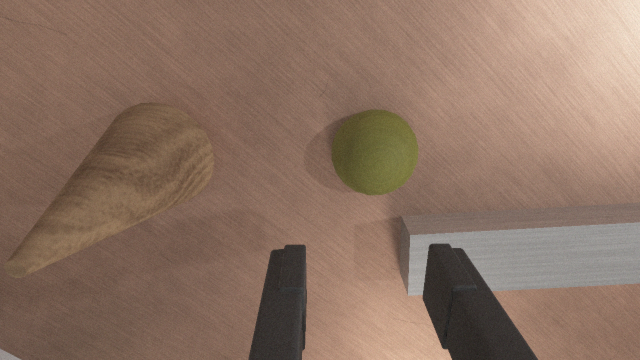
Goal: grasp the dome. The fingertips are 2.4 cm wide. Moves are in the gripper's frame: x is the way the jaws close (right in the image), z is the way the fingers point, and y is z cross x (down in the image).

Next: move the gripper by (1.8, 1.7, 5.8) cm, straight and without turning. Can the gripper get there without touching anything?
No.

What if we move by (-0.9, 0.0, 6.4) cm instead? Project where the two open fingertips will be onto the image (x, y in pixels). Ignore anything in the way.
(293, 203) and (377, 203)

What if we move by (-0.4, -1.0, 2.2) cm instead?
(297, 223) and (404, 223)

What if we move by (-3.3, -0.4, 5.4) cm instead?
(246, 205) and (335, 205)

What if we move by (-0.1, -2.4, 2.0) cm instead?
(305, 197) and (416, 196)

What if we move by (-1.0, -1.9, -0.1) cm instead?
(277, 232) and (403, 231)

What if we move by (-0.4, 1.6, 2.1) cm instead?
(300, 274) and (401, 273)
